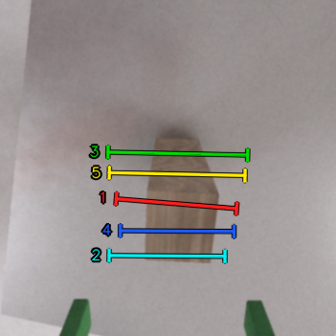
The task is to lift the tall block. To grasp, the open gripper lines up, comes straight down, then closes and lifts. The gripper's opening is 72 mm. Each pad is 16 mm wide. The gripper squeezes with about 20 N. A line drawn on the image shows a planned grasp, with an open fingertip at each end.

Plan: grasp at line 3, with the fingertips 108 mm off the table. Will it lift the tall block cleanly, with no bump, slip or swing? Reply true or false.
false
